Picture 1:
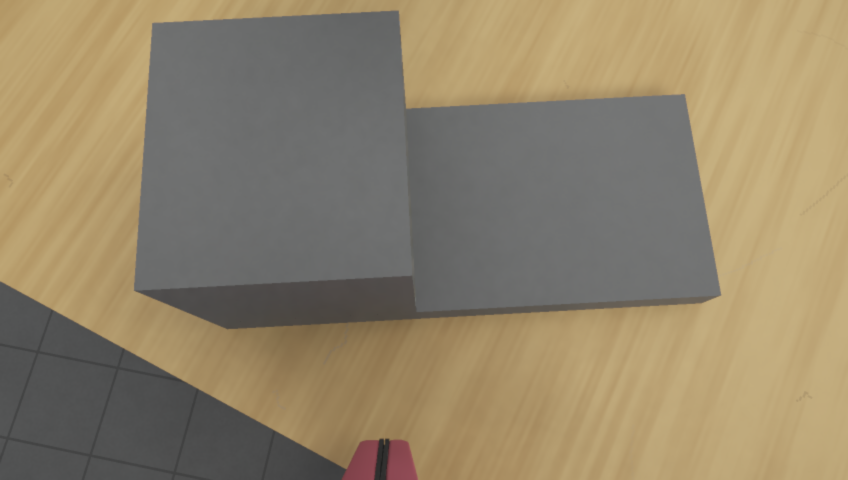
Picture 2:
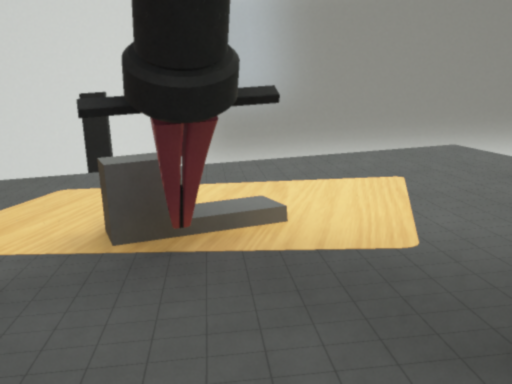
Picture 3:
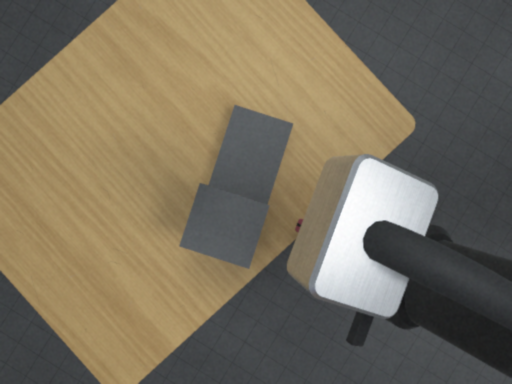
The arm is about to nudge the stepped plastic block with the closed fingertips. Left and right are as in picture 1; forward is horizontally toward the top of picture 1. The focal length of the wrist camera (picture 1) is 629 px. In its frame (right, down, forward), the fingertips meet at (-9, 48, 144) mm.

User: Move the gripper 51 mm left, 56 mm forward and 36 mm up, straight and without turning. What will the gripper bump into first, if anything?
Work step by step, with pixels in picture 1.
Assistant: Path of the gripper's tip: (384, 447) to (119, 161)
Height above the table: 14 mm to 50 mm
After 42 mm, a finger hits the stepped plastic block at (255, 304).
Answer: The stepped plastic block
